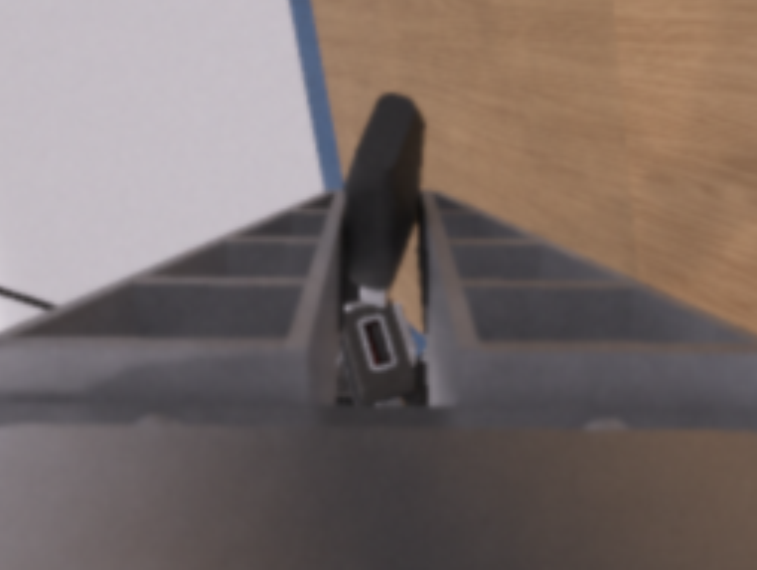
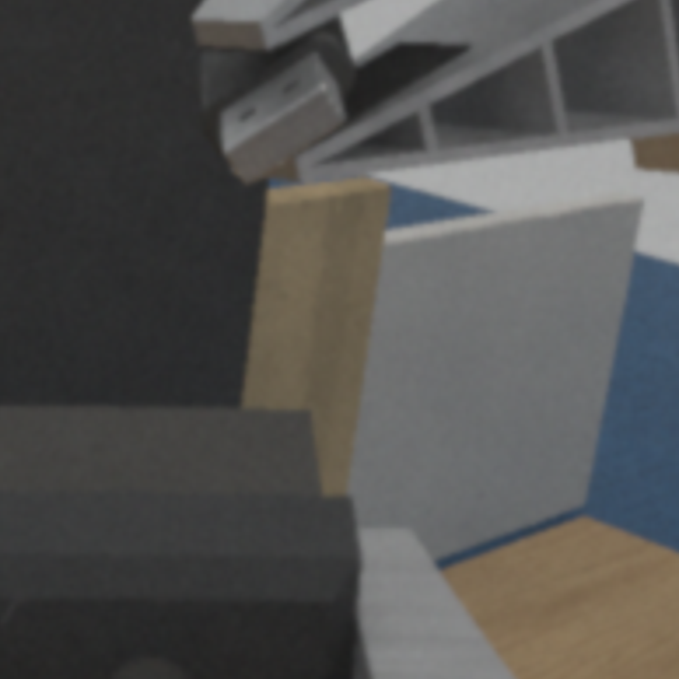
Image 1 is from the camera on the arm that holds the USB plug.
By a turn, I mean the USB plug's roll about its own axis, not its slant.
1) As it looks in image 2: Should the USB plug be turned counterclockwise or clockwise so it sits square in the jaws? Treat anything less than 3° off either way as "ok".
clockwise
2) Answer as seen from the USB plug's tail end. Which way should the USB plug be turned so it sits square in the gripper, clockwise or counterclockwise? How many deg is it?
19° counterclockwise
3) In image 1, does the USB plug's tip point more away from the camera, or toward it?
away
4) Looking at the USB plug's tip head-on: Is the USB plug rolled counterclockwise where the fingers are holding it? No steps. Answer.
yes
